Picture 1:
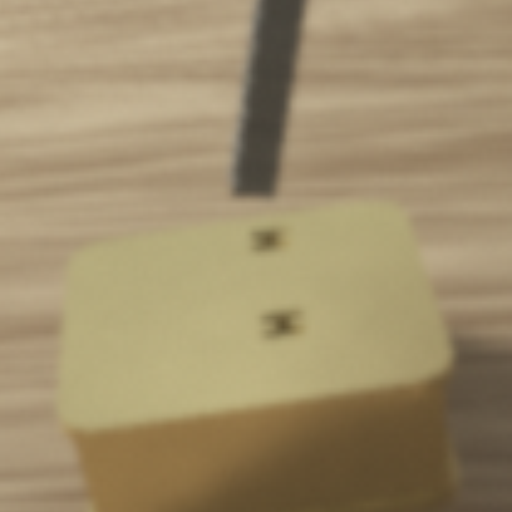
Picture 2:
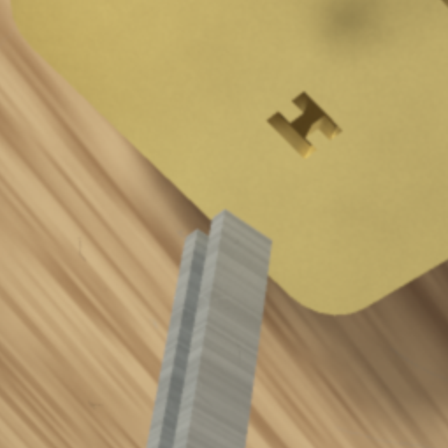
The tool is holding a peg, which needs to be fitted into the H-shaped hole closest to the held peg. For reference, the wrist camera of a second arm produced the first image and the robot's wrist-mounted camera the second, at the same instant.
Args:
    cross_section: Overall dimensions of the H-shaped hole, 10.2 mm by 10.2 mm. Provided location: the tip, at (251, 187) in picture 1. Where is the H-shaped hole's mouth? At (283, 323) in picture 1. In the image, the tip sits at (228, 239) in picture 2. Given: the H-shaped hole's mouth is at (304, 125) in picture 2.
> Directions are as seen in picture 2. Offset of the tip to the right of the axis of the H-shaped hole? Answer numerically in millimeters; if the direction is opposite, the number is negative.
-2.5
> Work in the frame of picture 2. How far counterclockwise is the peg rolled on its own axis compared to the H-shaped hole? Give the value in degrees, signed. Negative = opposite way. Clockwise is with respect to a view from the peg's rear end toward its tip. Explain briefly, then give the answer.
Across its tip, its midline runs from (204, 223) to (251, 254)
Matched to the H-shaped hole, that would run from (204, 223) to (251, 254)
So it's rolled about 0°
Answer: 0
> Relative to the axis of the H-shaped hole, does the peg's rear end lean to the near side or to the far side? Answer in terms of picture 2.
Far side
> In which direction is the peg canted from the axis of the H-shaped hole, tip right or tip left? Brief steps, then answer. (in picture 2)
Tip at (228, 239)
30 mm back along its center line: (204, 392)
If it were straight, that would be at (163, 362)
The difference has a component of 50.2 px right
At about 6.98 px/mm, that's 50.2 / 6.98 = 7.2 mm
Its rear end leans asin(7.2 / 30) = 14° that way, so its tip points left
Answer: Left
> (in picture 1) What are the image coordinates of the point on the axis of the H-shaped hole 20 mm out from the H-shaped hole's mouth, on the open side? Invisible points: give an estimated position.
(273, 252)
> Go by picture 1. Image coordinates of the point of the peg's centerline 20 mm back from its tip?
(264, 106)
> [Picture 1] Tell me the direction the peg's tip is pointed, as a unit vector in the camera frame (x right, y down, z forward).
[-0.17, 0.81, 0.56]
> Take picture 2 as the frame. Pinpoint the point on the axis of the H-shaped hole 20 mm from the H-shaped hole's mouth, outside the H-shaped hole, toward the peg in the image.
(272, 187)
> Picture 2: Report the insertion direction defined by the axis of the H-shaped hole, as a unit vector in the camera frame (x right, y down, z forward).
[0.33, -0.63, 0.70]
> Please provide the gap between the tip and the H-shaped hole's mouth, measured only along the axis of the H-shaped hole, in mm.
37.8
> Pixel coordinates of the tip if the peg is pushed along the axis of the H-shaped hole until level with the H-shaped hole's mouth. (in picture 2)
(293, 115)
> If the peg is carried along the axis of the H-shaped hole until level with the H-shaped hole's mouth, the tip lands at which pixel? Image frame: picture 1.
(272, 325)
